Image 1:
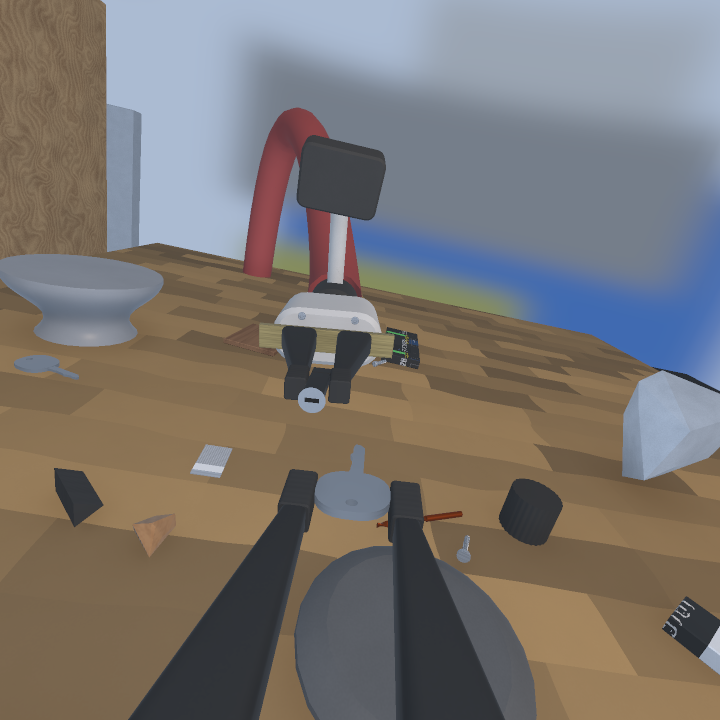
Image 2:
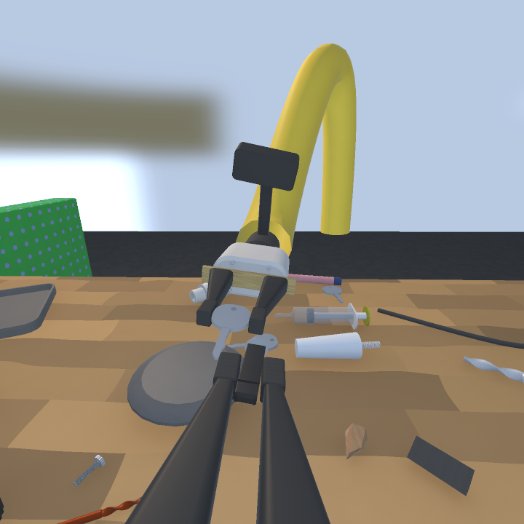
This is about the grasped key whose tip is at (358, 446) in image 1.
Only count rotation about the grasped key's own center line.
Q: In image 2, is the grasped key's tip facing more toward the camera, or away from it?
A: Toward
